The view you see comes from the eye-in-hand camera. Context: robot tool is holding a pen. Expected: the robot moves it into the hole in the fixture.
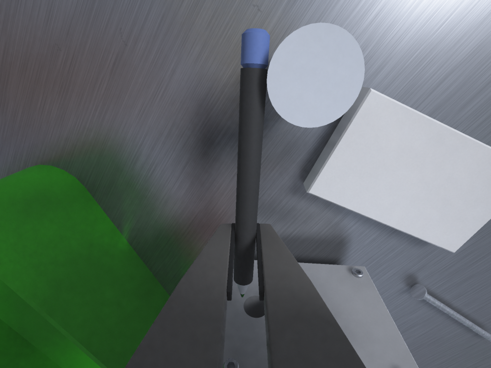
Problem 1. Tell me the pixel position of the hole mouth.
(255, 306)
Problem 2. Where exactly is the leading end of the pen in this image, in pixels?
(242, 296)
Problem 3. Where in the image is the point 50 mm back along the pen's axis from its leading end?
(248, 173)
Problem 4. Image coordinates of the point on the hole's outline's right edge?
(268, 306)
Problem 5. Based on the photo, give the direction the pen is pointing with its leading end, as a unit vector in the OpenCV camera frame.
[-0.04, 0.94, 0.35]
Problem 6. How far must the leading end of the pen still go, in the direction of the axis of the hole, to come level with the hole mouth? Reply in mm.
3.0 mm
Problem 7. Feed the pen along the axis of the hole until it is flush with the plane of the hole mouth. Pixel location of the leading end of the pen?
(242, 301)
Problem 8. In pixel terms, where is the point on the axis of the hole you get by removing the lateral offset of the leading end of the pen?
(256, 300)
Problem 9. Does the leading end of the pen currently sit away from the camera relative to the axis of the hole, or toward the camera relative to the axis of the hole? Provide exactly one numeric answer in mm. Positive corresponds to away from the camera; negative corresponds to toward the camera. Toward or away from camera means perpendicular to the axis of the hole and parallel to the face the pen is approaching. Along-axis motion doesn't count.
1.5
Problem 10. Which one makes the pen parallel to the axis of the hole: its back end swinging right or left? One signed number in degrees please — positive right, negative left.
-1
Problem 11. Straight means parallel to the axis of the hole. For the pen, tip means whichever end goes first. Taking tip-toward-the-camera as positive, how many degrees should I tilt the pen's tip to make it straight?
-5 degrees
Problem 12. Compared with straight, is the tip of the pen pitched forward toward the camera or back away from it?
The tip is pitched forward toward the camera.
